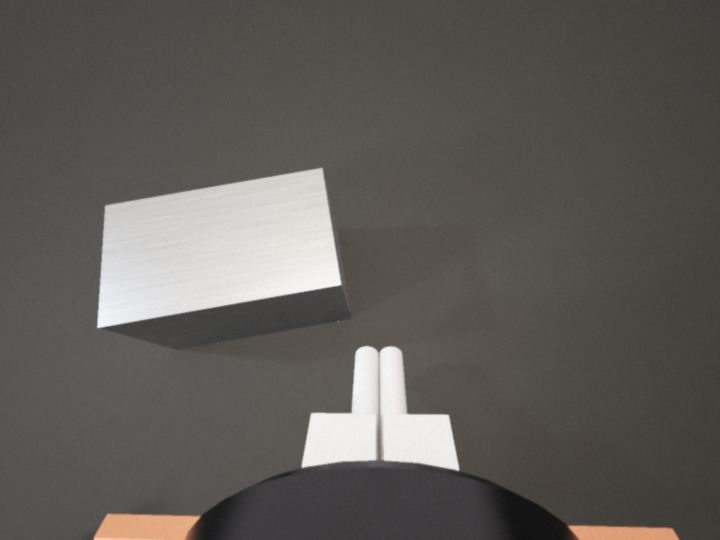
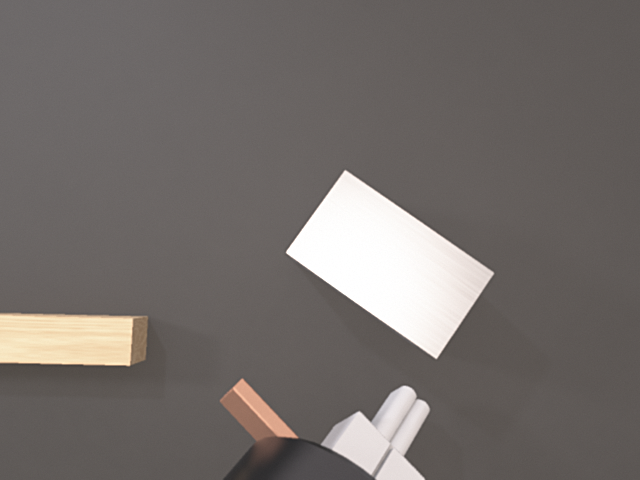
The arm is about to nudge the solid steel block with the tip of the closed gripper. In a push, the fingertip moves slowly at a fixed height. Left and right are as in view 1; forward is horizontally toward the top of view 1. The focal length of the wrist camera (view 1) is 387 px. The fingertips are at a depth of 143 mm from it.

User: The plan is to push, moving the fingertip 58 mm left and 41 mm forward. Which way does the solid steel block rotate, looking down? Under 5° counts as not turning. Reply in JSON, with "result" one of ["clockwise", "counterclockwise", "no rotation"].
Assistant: {"result": "counterclockwise"}

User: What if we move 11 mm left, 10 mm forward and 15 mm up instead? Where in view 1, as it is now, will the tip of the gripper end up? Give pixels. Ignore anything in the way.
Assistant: (346, 324)

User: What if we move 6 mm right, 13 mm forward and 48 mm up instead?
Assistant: (402, 287)
